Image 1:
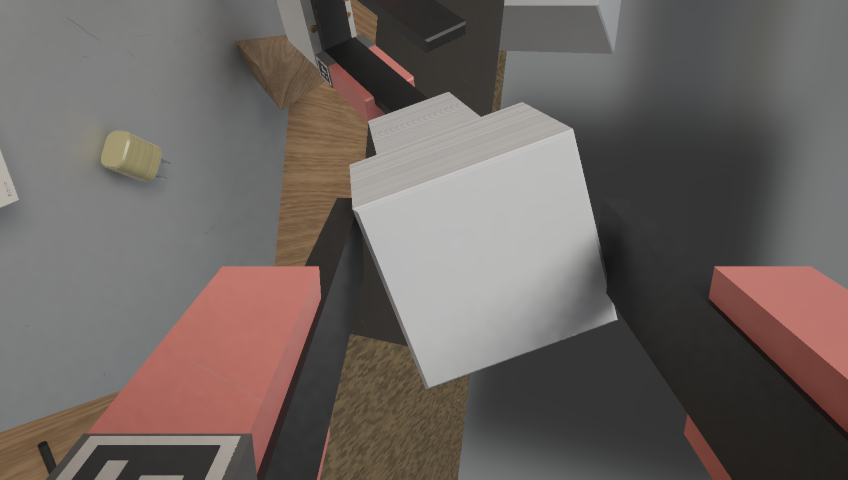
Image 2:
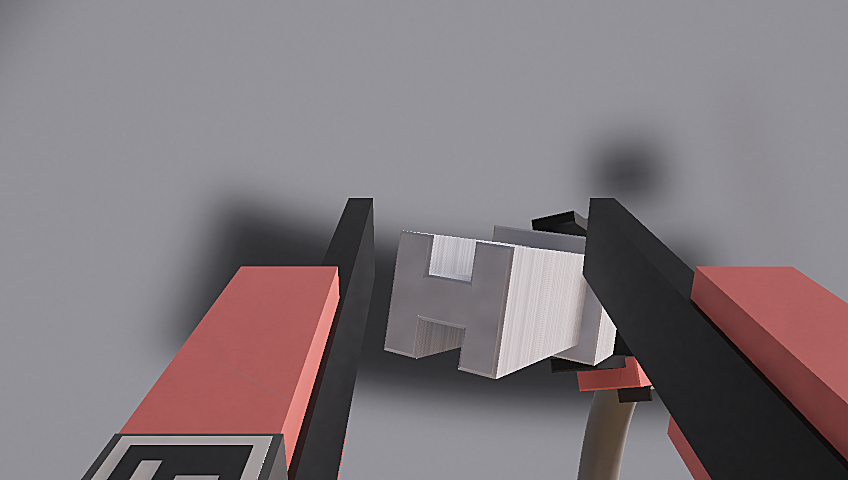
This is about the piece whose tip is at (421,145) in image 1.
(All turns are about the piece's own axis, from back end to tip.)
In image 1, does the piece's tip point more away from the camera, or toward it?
Away
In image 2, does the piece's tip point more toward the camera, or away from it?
Toward
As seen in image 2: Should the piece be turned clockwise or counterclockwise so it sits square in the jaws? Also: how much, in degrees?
Counterclockwise, 19°
